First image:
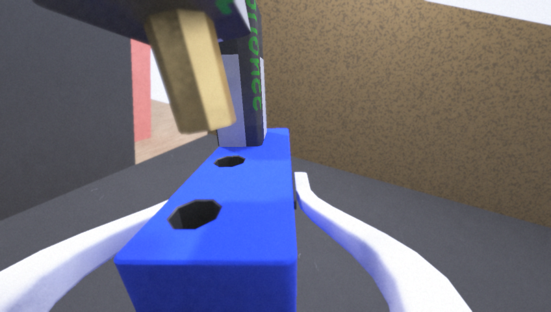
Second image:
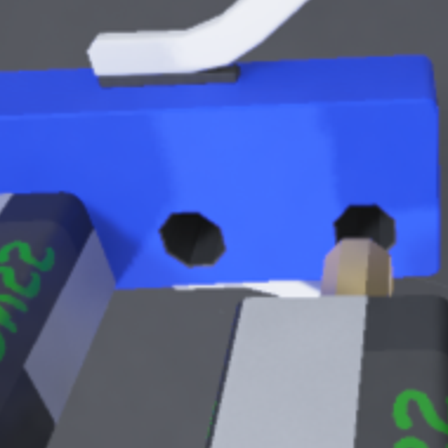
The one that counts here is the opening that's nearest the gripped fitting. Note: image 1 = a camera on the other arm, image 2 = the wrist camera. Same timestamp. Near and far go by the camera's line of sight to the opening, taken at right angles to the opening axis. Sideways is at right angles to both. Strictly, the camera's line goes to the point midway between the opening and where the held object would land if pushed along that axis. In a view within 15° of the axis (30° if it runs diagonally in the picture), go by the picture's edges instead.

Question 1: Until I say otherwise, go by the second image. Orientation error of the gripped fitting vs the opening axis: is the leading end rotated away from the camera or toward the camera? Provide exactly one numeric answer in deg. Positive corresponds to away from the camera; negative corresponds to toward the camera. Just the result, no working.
-9
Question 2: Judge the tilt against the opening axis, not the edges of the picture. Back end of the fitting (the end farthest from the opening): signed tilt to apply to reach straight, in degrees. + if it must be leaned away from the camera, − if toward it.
-9°
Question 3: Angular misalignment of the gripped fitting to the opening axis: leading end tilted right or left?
right
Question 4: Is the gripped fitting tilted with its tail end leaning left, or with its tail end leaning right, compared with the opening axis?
left
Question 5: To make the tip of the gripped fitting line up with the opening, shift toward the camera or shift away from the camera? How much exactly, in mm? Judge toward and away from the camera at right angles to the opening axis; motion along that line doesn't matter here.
away, 7.2 mm
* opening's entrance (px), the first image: (195, 212)
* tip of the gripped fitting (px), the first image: (209, 127)
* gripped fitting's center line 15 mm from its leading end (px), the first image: (188, 54)
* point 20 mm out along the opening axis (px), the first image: (179, 139)
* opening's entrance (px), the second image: (365, 233)
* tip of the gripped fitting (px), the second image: (359, 263)
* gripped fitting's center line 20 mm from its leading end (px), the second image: (351, 347)
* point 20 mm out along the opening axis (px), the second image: (363, 289)
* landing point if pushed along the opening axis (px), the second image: (362, 200)
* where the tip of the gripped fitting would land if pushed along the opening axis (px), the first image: (222, 212)
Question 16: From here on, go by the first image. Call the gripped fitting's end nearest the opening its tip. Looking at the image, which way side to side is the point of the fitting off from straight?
Right
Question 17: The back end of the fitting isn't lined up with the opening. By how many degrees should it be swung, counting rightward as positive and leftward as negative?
+6°
